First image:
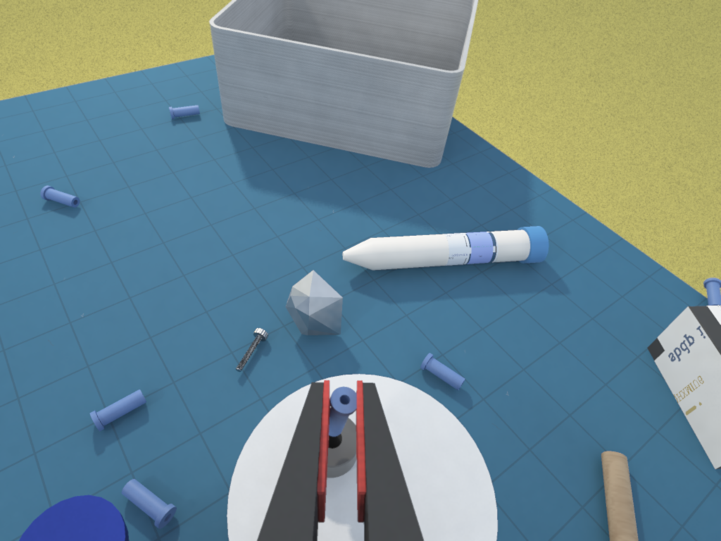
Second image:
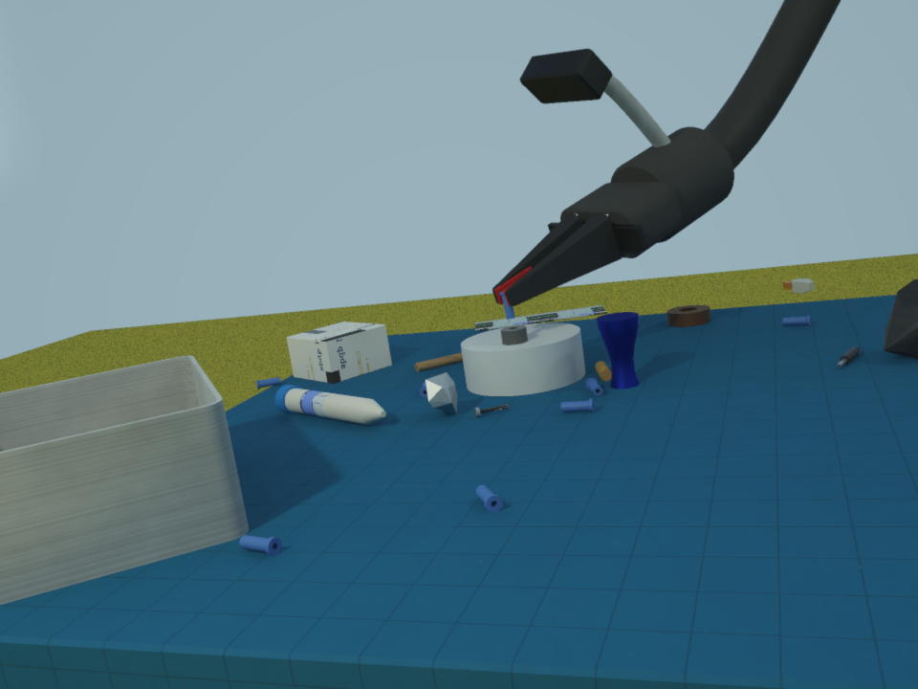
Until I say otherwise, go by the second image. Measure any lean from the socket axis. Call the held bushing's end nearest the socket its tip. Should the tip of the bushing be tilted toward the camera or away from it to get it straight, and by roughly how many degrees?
Away from the camera, 6°
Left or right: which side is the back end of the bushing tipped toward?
Left
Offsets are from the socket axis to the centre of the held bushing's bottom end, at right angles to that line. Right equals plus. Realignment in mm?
1 mm
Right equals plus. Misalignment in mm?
-1 mm
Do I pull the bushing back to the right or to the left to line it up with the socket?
right
